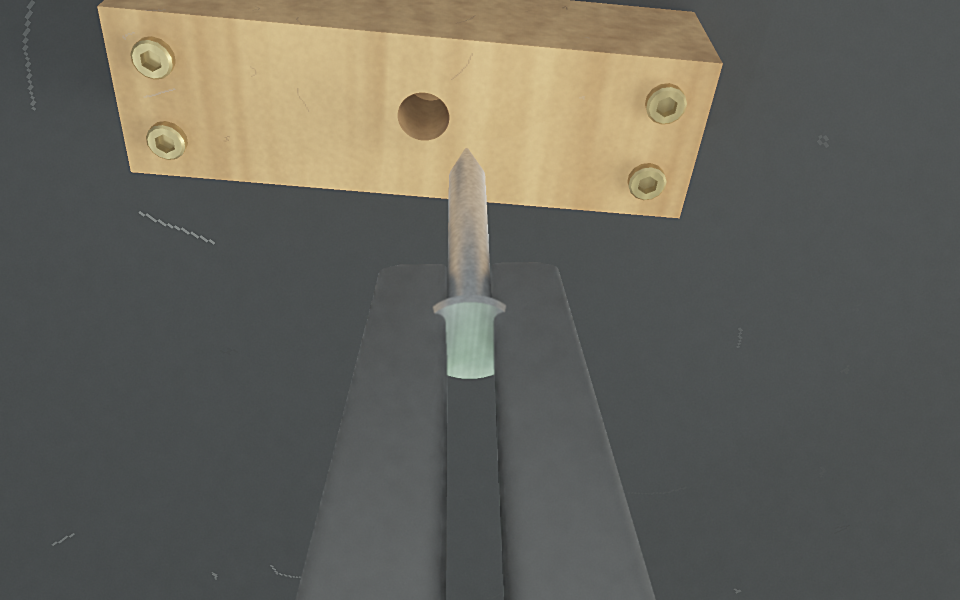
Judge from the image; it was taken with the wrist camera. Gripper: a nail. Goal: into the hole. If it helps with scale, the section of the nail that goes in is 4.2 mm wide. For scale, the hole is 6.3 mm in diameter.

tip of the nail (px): (466,150)
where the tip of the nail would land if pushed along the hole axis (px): (467,143)

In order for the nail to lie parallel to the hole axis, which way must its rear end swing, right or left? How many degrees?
left, 2.6°

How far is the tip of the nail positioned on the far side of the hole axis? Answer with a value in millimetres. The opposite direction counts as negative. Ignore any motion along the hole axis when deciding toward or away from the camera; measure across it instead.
+2.8

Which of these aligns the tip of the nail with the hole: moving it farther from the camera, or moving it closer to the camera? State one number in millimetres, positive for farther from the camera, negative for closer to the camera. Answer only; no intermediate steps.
-2.8
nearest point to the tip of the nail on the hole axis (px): (422,123)
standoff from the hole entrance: 1.7 mm
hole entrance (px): (423,117)

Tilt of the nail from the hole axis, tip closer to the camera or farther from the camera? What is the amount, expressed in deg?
closer, 1.3°

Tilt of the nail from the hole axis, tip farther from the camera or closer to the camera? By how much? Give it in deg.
closer, 1.3°
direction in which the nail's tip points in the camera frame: [-0.02, -0.64, 0.77]
